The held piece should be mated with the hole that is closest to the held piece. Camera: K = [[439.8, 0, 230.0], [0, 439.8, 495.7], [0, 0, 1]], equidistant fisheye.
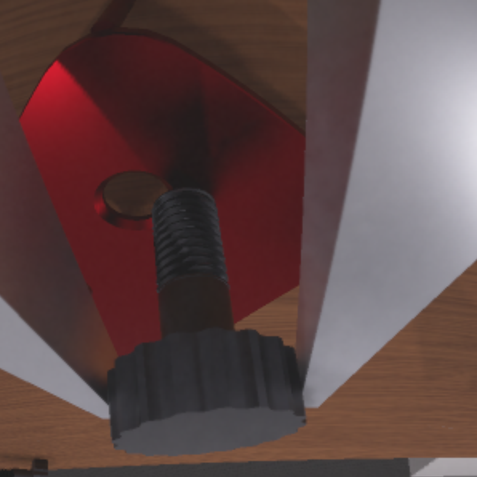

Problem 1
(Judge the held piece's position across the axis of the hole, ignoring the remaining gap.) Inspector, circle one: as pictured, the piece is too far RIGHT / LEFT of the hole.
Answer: Right
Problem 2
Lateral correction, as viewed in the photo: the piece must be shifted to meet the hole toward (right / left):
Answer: Left
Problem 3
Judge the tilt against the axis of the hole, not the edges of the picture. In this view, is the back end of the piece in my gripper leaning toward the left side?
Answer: No
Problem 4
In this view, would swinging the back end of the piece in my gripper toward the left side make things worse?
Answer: No
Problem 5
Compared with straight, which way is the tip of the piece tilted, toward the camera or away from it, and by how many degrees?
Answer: Toward the camera, 6°
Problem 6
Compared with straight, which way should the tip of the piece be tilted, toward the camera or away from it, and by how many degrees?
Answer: Away from the camera, 6°
